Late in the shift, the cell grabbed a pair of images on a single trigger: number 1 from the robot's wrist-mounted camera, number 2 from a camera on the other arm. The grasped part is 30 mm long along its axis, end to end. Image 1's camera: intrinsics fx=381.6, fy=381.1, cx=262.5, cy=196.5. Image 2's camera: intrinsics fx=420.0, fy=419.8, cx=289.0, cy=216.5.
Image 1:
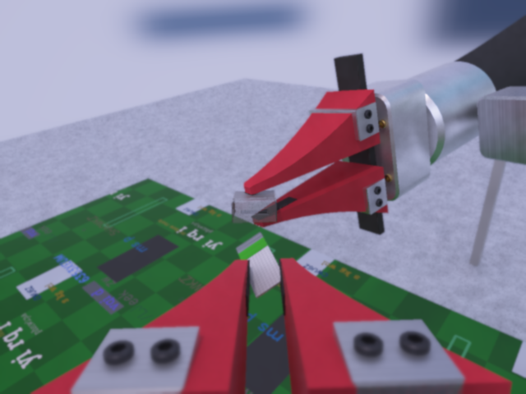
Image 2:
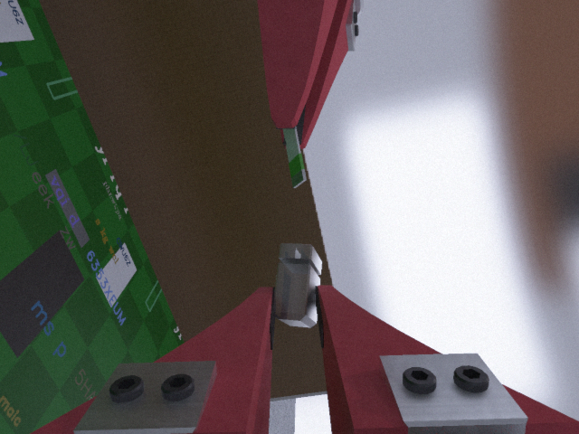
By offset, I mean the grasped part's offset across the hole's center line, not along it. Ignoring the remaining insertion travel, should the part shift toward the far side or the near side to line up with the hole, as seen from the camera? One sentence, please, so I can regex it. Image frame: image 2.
It should shift toward the near side.

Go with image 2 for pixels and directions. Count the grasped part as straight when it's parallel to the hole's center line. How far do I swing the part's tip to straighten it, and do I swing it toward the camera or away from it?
13°, toward the camera

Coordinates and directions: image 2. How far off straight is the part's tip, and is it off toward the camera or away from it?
13°, away from the camera

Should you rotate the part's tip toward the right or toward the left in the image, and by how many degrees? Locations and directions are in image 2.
Toward the left, 16°

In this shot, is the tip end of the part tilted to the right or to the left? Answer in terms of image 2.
It's tilted to the right.

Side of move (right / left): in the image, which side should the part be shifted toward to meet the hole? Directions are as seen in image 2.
Right
